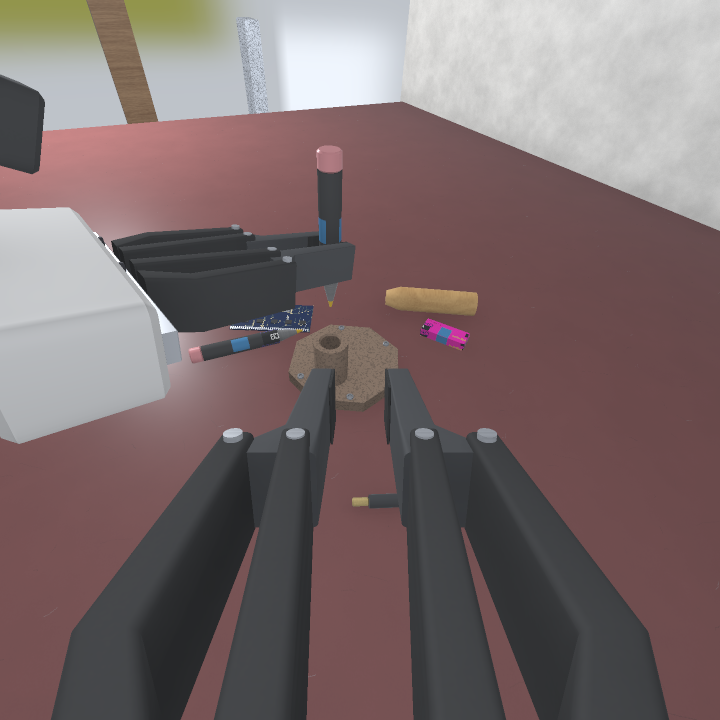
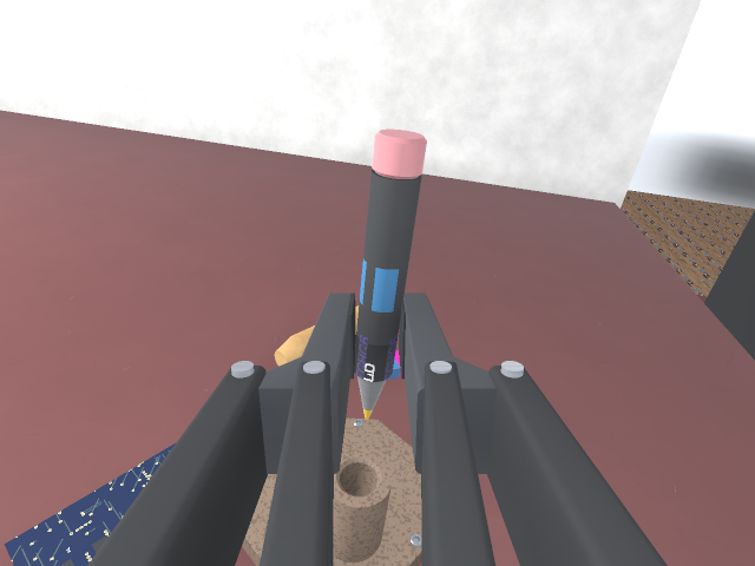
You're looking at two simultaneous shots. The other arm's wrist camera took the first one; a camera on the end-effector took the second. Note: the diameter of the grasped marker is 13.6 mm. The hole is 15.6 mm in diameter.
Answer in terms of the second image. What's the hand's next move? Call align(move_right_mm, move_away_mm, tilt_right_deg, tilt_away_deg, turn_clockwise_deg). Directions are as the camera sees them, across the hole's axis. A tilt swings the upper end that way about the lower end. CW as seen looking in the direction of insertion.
align(-0.3, -0.1, 0, 0, 0)

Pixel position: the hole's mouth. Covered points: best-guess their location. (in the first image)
(330, 341)

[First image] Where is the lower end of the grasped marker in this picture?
(330, 306)

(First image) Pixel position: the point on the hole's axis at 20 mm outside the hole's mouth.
(330, 320)

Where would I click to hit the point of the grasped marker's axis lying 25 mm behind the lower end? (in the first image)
(330, 275)

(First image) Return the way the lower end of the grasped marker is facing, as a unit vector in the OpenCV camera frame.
[-0.05, 0.71, 0.70]

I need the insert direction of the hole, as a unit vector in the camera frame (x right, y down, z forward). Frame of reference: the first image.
[-0.04, 0.71, 0.70]

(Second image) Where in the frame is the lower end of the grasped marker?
(366, 418)

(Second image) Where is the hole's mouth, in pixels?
(358, 476)

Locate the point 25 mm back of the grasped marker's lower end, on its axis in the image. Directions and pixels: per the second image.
(373, 365)

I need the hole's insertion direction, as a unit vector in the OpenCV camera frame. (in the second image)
[-0.10, 0.87, 0.49]

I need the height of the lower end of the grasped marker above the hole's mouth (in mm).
33

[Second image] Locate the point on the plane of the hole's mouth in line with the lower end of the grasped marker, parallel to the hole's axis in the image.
(359, 476)

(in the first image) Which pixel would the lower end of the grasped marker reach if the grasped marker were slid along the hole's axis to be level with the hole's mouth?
(331, 341)
